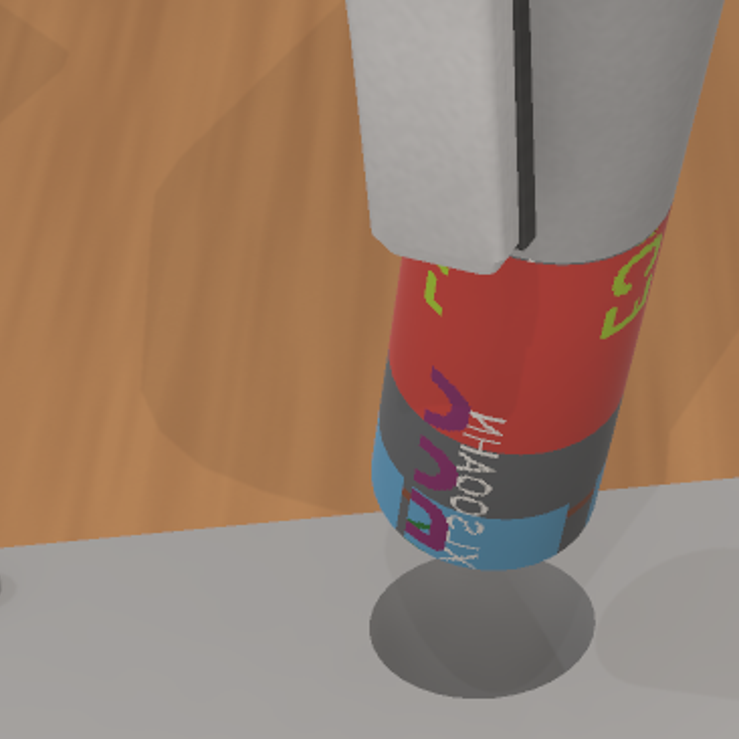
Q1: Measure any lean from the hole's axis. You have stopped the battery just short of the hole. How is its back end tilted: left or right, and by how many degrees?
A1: Right, 8°

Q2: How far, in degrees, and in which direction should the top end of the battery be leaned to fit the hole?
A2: 8° to the left

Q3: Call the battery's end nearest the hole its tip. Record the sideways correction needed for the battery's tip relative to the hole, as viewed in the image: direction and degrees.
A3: Right, 8°

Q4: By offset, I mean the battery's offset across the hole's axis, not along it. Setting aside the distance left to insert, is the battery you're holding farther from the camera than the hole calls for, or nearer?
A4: Farther

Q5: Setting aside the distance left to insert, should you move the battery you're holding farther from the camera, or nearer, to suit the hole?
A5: Nearer

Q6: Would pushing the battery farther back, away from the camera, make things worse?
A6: Yes

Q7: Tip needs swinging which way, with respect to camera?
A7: Toward the camera.

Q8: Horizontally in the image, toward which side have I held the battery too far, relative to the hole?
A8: The right.

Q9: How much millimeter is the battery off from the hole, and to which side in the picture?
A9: 0.7 mm to the right

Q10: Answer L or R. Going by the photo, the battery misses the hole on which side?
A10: R
